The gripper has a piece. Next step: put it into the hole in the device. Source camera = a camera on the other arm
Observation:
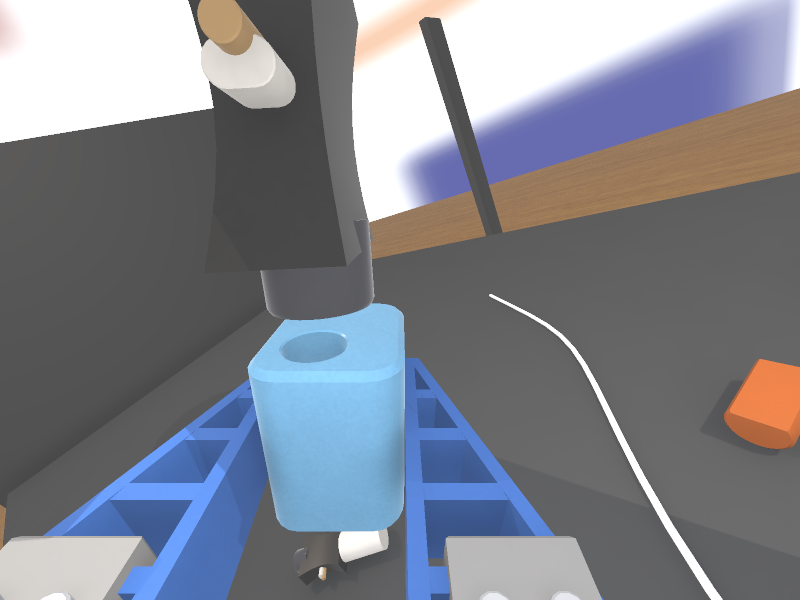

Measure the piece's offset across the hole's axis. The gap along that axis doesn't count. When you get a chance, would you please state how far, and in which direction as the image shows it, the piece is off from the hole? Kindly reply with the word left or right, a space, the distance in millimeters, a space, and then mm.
right 1.6 mm
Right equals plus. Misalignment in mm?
1.6 mm
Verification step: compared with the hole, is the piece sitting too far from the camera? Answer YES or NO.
NO
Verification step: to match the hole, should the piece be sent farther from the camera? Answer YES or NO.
YES
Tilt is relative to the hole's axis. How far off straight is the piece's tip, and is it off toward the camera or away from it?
6°, toward the camera
